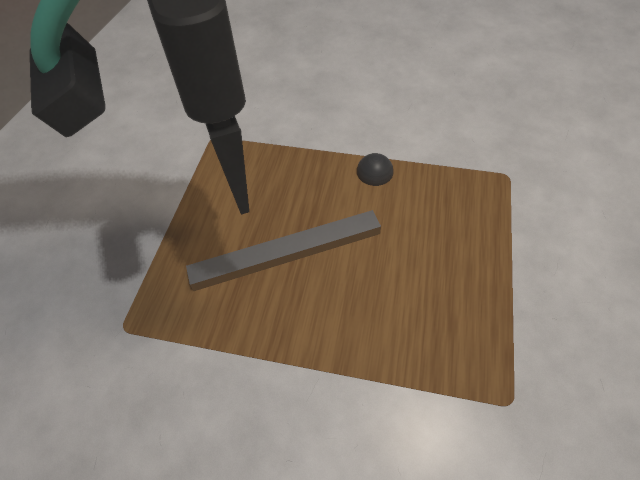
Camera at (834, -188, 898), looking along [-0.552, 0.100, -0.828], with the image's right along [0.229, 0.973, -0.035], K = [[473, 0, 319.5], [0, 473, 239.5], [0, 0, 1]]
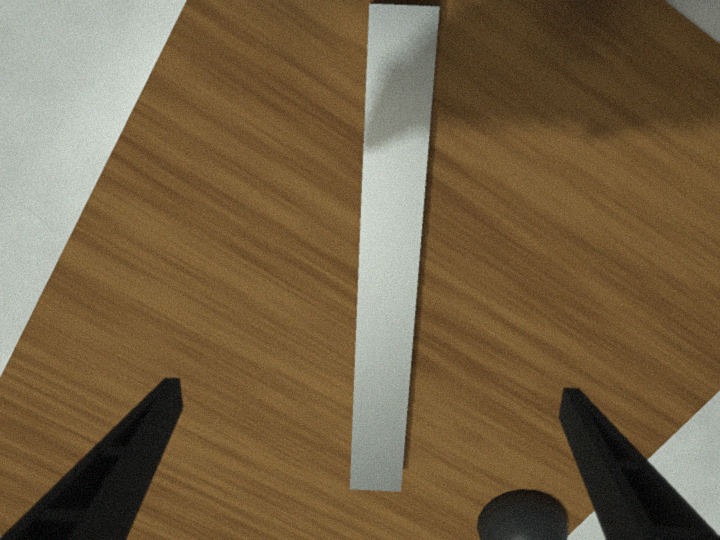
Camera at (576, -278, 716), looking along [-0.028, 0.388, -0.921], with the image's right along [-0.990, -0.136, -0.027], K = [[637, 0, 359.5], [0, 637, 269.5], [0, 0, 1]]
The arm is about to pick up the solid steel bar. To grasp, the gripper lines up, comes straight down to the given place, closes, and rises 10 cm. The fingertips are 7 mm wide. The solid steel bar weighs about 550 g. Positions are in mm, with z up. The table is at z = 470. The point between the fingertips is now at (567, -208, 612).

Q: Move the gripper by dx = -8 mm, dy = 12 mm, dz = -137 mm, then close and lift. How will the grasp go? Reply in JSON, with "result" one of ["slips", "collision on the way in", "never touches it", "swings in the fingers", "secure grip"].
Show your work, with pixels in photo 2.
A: Open fingertips: (298, 226) and (481, 230)
Their height above the table: 5 mm
Way in: clear.
The fingers overlap it by 9 mm from their tips.
Width at the pads: 23 mm
Once gripped, the pads press on it head-on.
Weight: about 550 g
Center of mass: (387, 279), 21 mm horizontally from the middle of where it's gripped
The pads can hold that.
Answer: {"result": "secure grip"}
